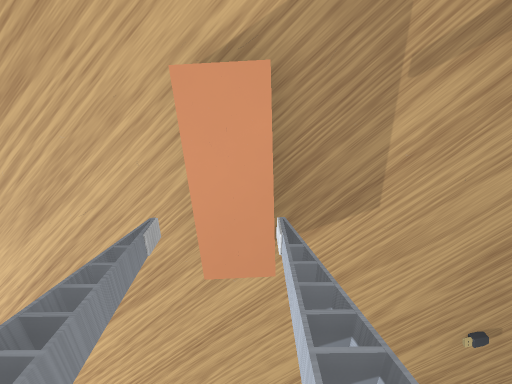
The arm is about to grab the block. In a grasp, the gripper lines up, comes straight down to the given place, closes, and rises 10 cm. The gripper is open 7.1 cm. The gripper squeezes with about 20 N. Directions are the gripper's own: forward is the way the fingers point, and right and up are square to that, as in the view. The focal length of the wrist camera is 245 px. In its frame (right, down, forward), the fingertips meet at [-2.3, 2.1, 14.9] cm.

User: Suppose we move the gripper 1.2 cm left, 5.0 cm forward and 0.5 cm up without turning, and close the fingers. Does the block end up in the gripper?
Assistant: No

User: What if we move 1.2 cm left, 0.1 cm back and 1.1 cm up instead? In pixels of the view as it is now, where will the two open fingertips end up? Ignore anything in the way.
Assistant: [134, 212] and [256, 211]

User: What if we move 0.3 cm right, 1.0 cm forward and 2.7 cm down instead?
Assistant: [175, 254] and [278, 253]
